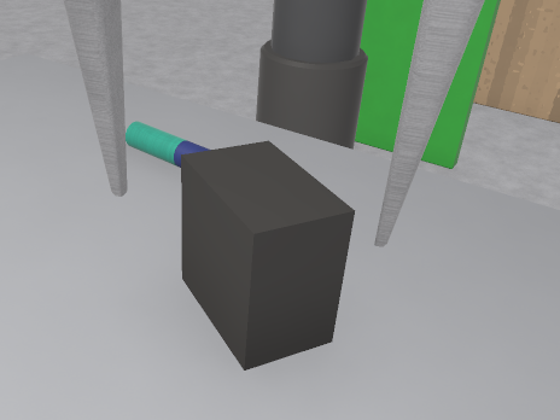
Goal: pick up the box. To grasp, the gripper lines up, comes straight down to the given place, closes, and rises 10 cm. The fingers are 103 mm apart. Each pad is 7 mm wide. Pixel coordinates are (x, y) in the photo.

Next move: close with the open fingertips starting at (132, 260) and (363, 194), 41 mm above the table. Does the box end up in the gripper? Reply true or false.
true
